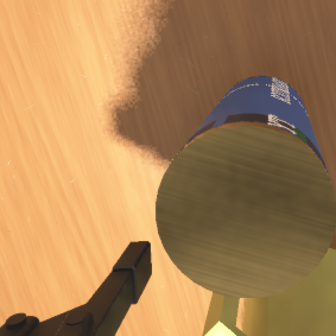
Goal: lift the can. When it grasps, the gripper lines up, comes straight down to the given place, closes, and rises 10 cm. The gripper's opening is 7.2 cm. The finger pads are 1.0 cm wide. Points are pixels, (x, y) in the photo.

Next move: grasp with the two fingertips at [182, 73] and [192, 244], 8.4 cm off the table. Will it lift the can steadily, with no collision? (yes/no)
no
